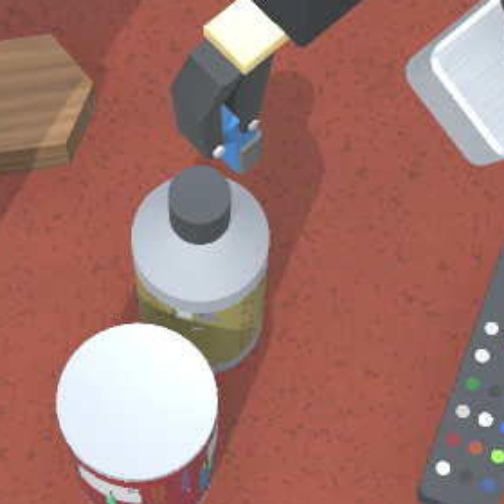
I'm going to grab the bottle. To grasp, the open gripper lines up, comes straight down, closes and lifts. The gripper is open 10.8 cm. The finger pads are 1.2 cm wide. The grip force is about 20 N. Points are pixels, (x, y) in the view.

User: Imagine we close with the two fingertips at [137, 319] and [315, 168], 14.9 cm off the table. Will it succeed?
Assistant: No.
